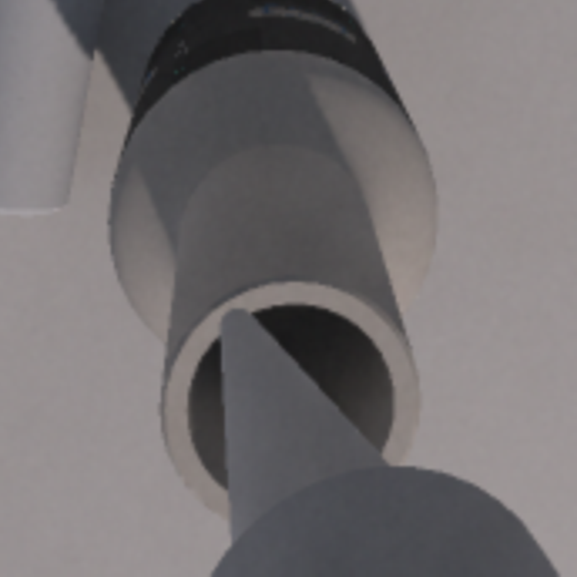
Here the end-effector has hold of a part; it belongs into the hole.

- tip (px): [237, 325]
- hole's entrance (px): [291, 407]
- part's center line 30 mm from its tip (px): [310, 500]
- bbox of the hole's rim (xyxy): [187, 304, 393, 509]
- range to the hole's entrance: 14.3 cm
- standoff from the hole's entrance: 9.1 mm
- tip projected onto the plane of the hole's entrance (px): [236, 287]
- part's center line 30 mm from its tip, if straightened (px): [237, 500]
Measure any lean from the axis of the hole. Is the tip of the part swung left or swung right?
It's swung left.
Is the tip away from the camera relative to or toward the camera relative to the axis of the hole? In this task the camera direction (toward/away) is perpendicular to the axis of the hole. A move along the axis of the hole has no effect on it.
toward
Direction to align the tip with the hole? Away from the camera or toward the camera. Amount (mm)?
away, 9.2 mm
